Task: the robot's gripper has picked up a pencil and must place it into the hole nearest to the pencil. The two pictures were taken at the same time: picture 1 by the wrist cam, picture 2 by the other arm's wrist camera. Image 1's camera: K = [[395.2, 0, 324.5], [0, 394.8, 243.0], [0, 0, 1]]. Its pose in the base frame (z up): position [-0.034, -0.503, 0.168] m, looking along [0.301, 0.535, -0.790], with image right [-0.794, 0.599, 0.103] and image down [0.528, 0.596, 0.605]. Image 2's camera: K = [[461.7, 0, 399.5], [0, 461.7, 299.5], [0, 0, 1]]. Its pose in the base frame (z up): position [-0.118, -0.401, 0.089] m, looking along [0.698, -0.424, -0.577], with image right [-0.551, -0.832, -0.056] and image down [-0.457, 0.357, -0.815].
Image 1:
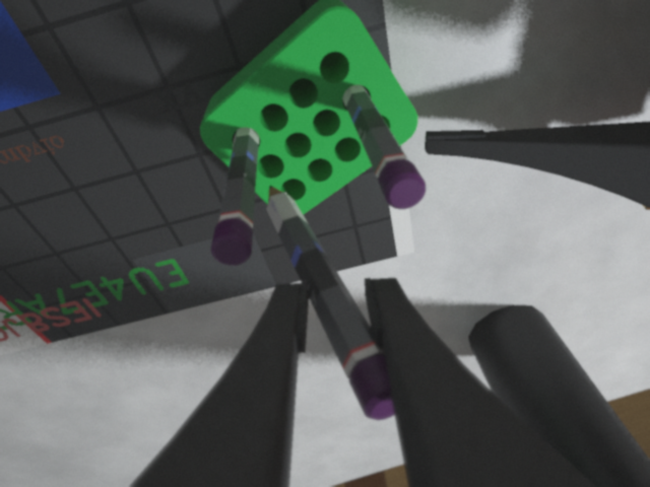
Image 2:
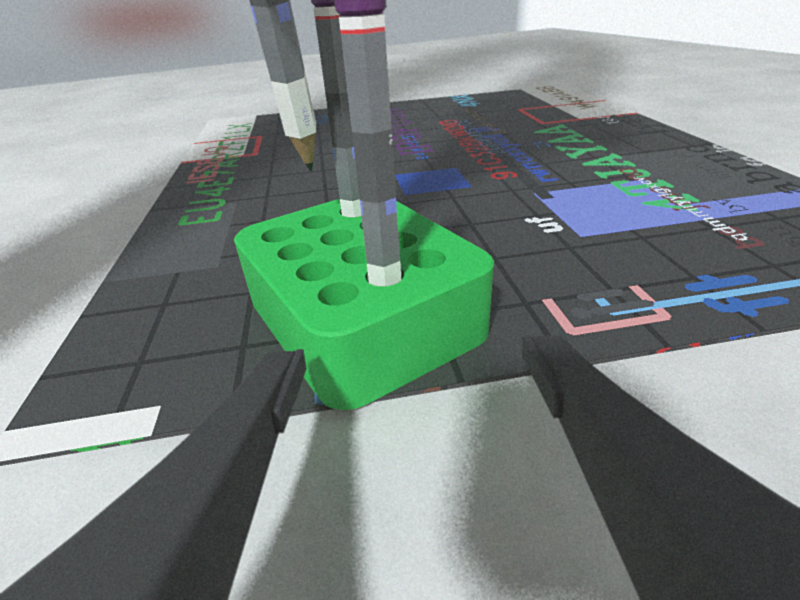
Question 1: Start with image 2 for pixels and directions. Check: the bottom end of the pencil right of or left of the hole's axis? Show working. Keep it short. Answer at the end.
Leading end at (310, 170), hole at (317, 221)
Gap along the axis ≈ 17.2 mm
Pushed straight in, it lands at (319, 221)
Its miss has a component of 2.0 px right
Scale that way ≈ 3.11 px/mm
Offset = 2.0 / 3.11 = 0.6 mm
So: Right

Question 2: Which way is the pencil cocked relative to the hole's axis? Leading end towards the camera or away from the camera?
Away

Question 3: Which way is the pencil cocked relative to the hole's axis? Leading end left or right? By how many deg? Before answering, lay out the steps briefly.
Leading end at (310, 170)
30 mm back along its center line: (286, 68)
If it were straight, that would be at (292, 59)
The difference has a component of 6.8 px left
At about 3.91 px/mm, that's 6.8 / 3.91 = 1.7 mm
Its back end leans asin(1.7 / 30) = 3° that way, so its leading end points right
So: Right, 3°
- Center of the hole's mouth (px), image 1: (271, 166)
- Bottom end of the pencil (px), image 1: (270, 186)
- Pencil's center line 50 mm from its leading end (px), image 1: (317, 273)
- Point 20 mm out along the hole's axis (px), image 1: (270, 192)
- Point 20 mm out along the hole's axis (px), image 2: (307, 161)
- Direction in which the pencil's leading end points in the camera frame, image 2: [0.06, 0.64, 0.76]
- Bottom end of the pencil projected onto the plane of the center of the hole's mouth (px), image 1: (270, 165)

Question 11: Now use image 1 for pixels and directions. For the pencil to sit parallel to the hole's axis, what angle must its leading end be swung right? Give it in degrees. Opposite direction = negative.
14

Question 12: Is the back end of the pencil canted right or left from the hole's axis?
Right

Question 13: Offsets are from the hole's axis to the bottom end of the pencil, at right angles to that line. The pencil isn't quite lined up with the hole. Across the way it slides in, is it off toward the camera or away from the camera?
toward

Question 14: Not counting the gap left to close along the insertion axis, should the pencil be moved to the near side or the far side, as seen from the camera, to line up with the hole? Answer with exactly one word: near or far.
far
